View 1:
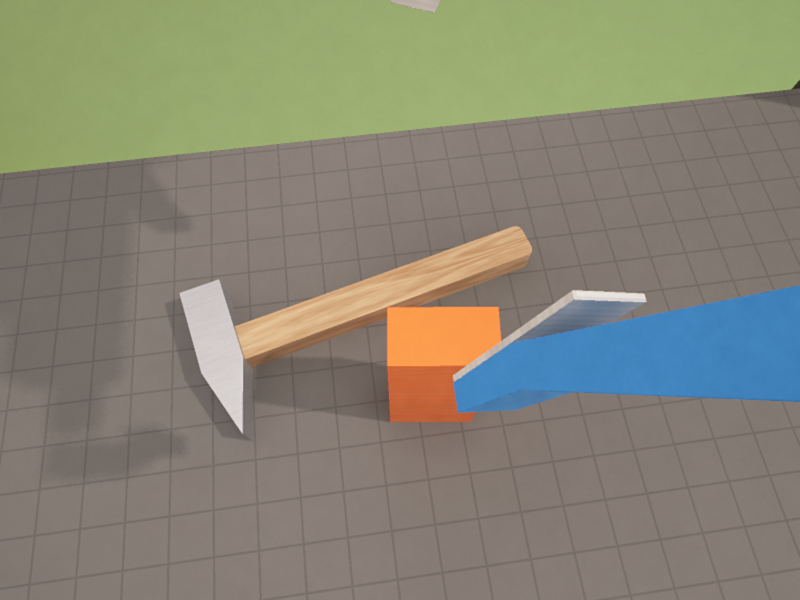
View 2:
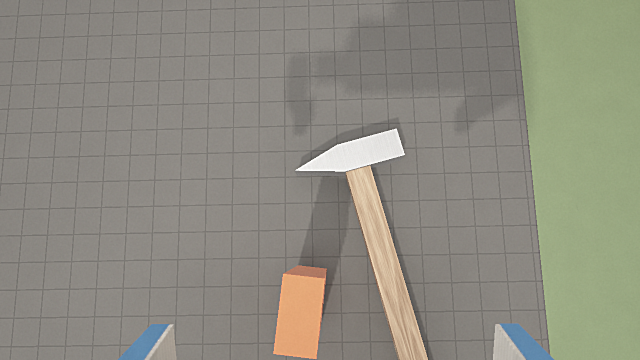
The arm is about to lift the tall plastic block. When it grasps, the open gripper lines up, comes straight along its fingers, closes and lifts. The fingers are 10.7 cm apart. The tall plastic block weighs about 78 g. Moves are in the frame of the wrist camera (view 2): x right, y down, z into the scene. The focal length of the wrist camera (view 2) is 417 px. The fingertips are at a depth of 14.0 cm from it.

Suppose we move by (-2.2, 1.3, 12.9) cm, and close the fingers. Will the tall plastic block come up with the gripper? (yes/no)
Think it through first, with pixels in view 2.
Open fingertips: (210, 285) and (375, 284)
Their height above the table: 4.6 cm
Way in: clear.
The fingers overlap it by 5.7 cm from their tips.
Width at the pads: 2.3 cm
Once gripped, the pads press on it head-on.
Weight: about 78 g
Center of mass: (305, 303)
The pads can hold that.
Answer: yes

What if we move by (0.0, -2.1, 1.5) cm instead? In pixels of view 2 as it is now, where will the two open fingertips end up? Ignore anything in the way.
(189, 271) and (476, 270)

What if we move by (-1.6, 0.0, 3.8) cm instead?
(167, 307) and (418, 307)

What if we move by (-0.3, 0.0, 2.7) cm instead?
(189, 316) and (456, 315)
